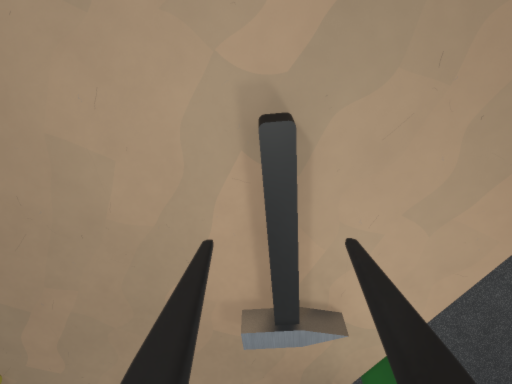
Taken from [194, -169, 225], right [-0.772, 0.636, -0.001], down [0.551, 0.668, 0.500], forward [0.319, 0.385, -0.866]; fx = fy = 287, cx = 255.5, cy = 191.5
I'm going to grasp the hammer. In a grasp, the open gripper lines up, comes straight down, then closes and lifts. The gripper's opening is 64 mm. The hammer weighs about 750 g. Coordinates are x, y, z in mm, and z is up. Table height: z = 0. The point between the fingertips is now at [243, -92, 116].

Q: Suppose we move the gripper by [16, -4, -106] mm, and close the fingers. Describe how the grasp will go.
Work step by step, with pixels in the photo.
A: Open fingertips: [212, 165] and [291, 164]
Their height above the table: 11 mm
Way in: a finger hits the hammer at [292, 172].
Answer: A finger hits the hammer on the way in.

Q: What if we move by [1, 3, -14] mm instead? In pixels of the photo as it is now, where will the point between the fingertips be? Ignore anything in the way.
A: [278, 228]

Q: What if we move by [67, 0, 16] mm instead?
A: [177, 327]

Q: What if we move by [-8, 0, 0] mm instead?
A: [292, 233]

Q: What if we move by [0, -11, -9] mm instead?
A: [264, 216]
